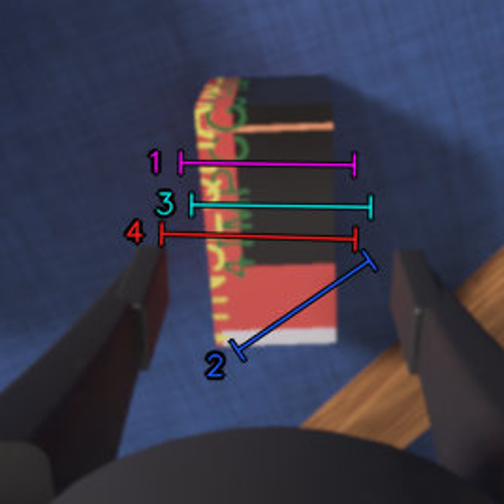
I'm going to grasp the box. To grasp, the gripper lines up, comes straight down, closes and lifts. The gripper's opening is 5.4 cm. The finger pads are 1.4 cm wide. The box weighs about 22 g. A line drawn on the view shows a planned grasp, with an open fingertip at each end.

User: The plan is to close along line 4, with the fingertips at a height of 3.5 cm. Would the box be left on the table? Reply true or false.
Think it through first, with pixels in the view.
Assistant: Open fingertips: (161, 233) and (355, 239)
Way in: clear.
Between the pads: nothing. They close 0.5 cm short of it.
Answer: true
